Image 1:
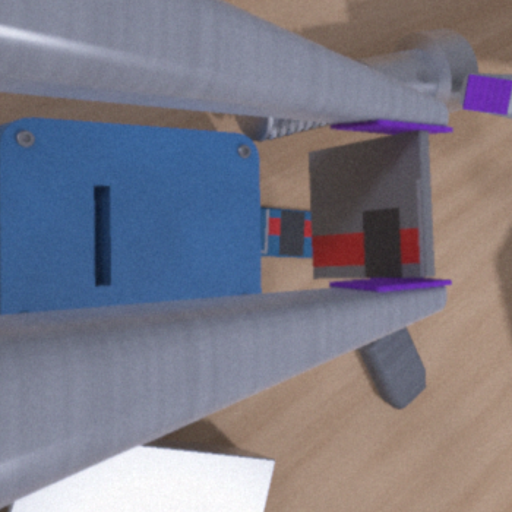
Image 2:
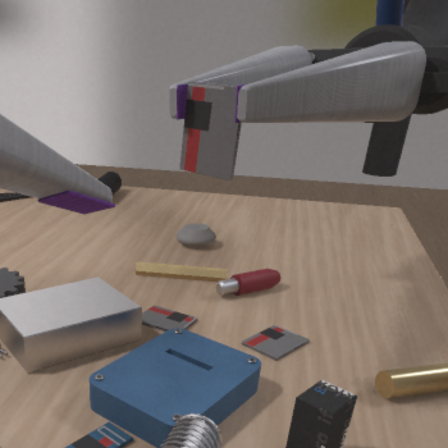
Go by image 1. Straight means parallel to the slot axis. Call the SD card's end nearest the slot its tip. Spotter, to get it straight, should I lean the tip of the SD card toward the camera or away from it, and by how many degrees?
Toward the camera, 2°

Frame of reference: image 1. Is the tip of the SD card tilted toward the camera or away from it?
away

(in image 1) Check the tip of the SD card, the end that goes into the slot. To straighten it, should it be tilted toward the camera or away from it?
Toward the camera

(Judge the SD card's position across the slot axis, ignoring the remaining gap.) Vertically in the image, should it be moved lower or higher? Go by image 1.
Lower

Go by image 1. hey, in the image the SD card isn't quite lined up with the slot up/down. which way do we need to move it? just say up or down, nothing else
down

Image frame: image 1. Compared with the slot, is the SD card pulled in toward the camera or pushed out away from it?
Pushed out

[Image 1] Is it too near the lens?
No

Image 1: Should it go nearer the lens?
Yes

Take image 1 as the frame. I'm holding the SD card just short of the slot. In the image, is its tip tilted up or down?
Down
